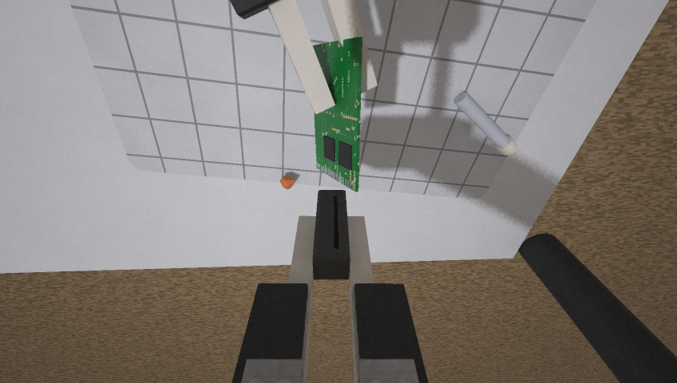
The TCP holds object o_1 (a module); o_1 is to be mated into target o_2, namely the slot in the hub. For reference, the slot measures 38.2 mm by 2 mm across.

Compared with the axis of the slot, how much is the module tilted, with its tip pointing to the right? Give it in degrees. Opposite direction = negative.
2
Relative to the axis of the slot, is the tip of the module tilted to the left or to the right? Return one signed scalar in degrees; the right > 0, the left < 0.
2
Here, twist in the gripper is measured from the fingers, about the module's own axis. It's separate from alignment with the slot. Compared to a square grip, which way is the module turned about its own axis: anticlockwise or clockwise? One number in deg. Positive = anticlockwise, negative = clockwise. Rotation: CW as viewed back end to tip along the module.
21
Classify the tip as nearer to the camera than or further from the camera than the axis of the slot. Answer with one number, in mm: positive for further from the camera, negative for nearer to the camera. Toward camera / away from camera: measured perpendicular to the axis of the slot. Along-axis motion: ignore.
15
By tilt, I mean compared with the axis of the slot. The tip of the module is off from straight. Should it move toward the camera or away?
away
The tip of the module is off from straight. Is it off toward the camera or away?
toward
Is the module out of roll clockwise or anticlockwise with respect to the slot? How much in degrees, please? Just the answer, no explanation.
Anticlockwise, 32°
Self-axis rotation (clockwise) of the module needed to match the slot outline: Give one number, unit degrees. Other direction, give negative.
32
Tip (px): (335, 178)
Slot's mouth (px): (336, 218)
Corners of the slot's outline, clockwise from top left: (333, 195), (337, 195), (338, 247), (334, 247)
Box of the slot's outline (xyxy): [333, 195, 338, 247]
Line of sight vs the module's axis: 67°
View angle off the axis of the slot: 48°
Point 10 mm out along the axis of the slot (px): (336, 202)
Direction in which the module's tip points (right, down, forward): [0.02, 0.91, 0.41]
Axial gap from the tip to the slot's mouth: 14 mm
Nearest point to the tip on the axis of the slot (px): (336, 196)
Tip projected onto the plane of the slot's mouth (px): (334, 200)
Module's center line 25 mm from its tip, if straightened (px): (336, 133)
